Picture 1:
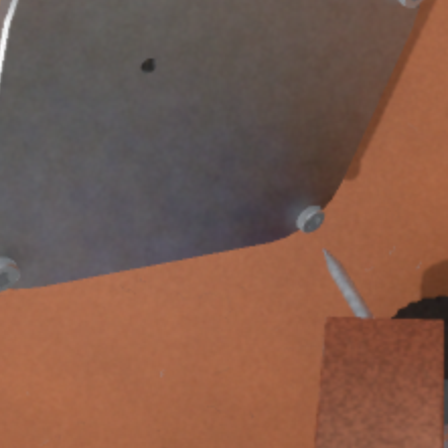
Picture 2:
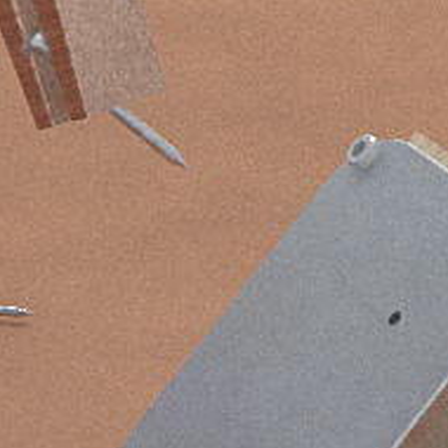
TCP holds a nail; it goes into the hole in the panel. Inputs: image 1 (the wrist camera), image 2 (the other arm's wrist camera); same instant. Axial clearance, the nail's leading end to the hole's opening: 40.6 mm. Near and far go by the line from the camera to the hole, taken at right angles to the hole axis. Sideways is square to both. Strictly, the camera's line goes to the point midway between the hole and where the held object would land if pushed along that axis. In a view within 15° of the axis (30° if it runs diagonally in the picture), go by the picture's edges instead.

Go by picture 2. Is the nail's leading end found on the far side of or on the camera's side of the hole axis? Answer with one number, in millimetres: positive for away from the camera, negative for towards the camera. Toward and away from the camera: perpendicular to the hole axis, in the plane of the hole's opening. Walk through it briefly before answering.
Picture 2: leading end at (188, 169), hole at (394, 318)
Picture 1: leading end at (324, 248), hole at (149, 65)
Let g be the gap along the axis, d the offset away from picture 2's camera, and s the offset downward in picture 2
s ≈ 0.4 mm
In picture 2 it looks 34.0 mm out along the axis: 0.84 g + 0.55 d = 34.0
In picture 1 it looks 0.5 mm across the axis (right is positive): -0.74 d + 0.67 s = 0.5
Solving: g = 40.7 mm, d = -0.3 mm
So: -0.3
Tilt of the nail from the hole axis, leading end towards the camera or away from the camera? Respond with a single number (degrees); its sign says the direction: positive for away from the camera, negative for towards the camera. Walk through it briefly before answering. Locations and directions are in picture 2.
If it were straight, the nail would be seen about 64° from end-on
It's seen about 76° from end-on
Its back end leans 76 - 64 = 12° away from the camera, so its leading end points towards the camera
So: -12
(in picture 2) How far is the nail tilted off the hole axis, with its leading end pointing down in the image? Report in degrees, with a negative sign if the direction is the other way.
3
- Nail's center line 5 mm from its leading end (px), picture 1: (343, 281)
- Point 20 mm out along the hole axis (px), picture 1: (227, 150)
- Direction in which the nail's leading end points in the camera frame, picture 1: [-0.49, -0.81, 0.31]
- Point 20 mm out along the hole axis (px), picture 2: (297, 246)
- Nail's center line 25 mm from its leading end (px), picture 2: (46, 50)
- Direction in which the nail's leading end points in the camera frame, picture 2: [0.73, 0.62, 0.28]
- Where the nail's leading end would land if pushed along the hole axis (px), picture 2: (393, 321)
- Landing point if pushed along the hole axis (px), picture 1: (152, 64)
